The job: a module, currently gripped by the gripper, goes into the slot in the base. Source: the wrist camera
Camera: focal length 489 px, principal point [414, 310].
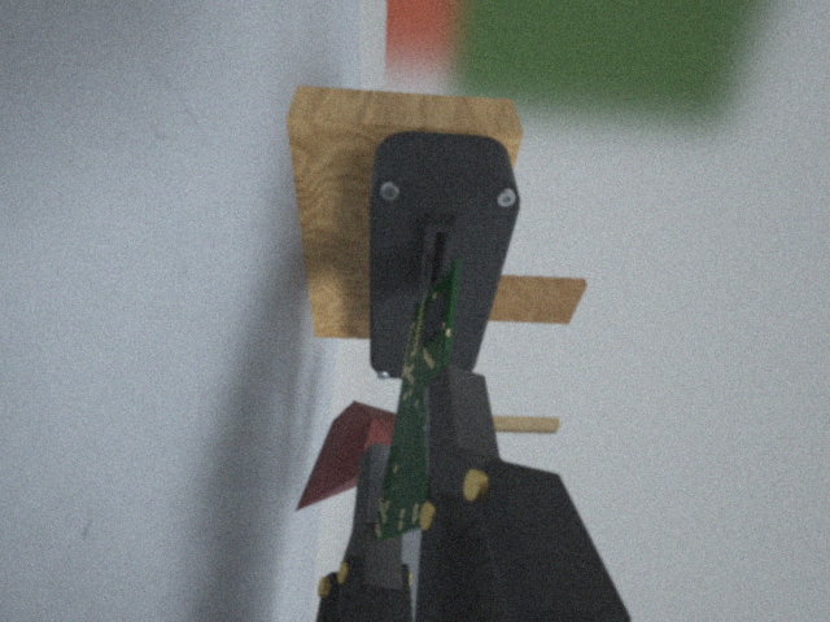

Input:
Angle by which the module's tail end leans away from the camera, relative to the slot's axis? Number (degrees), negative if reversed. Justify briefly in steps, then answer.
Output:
If it were straight, the module would be seen about 45° from end-on
It's seen about 52° from end-on
Its tail end leans 52 - 45 = 7° further from the camera, so its tip points nearer to the camera
So: 7
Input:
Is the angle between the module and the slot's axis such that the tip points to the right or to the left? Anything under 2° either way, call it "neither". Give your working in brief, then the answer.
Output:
Tip at [436, 281]
50 mm back along its center line: [412, 444]
If it were straight, that would be at [444, 436]
The difference has a component of 33.0 px to the left
At about 4.28 px/mm, that's 33.0 / 4.28 = 7.7 mm
Its tail end leans asin(7.7 / 50) = 9° that way, so its tip points to the right
So: right
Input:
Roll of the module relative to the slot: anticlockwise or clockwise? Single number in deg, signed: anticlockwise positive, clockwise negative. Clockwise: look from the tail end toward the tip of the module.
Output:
-23
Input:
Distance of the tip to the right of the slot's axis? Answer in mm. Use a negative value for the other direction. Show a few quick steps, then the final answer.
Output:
Tip at [436, 281], slot at [436, 268]
Gap along the axis ≈ 4.2 mm
Pushed straight in, it lands at [436, 271]
Its miss has a component of 0.3 px to the left
Scale that way ≈ 3.32 px/mm
Offset = 0.3 / 3.32 = 0.1 mm
So: -0.1
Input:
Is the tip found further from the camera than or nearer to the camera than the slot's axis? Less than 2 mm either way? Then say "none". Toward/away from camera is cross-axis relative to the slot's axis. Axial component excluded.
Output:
none
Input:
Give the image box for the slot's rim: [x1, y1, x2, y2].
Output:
[428, 233, 445, 298]
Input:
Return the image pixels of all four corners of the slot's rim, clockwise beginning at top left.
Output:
[436, 233], [445, 233], [436, 298], [428, 298]
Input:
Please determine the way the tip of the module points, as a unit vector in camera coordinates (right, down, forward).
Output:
[0.14, -0.81, 0.57]
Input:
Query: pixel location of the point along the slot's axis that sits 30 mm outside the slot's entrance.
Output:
[440, 348]
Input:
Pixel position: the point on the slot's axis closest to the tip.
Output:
[437, 278]
